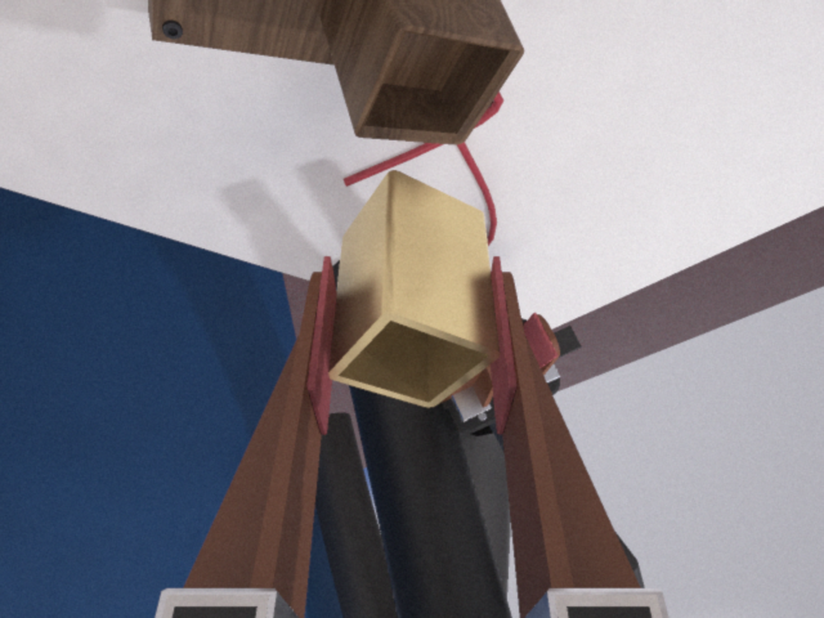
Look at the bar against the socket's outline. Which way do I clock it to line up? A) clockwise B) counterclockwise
B
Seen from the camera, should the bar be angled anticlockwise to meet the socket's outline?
Yes
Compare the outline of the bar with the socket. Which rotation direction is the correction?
Counterclockwise
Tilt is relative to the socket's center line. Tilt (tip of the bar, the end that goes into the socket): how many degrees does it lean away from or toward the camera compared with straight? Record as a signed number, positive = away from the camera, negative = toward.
19°
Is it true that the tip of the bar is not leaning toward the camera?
Yes
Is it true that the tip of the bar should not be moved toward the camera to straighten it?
No
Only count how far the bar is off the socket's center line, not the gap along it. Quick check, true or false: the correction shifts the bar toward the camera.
True
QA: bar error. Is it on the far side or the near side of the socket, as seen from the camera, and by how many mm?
Far side, 10 mm
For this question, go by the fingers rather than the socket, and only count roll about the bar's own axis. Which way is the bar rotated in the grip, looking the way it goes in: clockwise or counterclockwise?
clockwise
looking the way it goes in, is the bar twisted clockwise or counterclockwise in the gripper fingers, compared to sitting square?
clockwise
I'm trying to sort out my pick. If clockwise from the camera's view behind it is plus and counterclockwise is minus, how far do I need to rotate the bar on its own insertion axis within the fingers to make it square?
-31°
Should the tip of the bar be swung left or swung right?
It should be swung left.
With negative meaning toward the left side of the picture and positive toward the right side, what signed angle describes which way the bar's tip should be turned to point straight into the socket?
-11°
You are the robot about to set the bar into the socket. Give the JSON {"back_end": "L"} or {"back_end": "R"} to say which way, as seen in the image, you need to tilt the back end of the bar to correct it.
{"back_end": "R"}
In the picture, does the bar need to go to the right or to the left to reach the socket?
It needs to go to the right.
